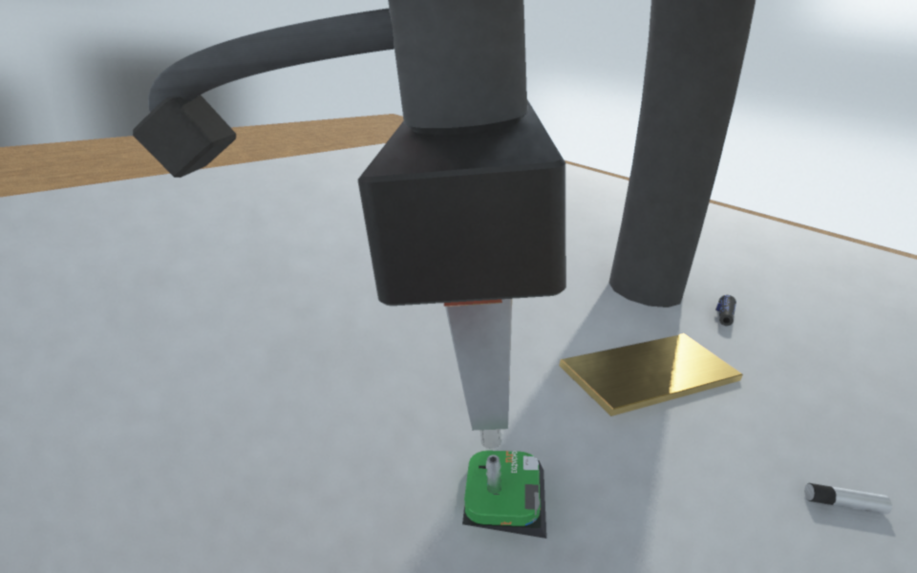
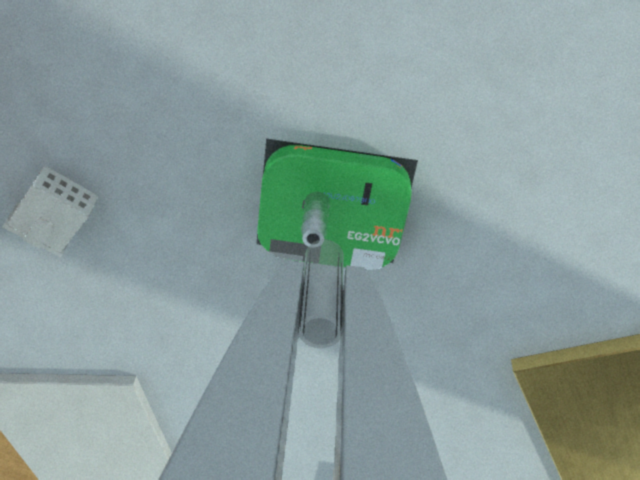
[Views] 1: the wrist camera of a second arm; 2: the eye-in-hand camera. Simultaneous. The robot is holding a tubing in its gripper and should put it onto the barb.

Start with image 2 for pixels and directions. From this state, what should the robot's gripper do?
Move the tubing 3.6 mm to the left and 0.7 mm further from the camera. Then push it straight on.
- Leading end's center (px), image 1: (491, 442)
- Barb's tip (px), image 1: (493, 459)
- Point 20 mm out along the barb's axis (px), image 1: (492, 429)
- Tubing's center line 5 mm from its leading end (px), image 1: (490, 434)
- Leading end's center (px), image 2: (324, 254)
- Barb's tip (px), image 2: (313, 238)
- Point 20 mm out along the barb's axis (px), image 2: (308, 281)
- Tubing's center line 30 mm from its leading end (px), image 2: (320, 324)
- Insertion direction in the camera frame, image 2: [0.05, -0.57, 0.82]
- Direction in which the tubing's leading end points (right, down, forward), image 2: [0.04, -0.54, 0.84]
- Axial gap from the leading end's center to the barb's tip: 8.4 mm
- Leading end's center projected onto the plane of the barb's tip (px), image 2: (325, 238)
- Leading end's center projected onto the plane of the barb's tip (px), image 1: (491, 454)

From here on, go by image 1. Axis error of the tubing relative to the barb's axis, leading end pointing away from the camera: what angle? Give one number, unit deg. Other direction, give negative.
-0.8
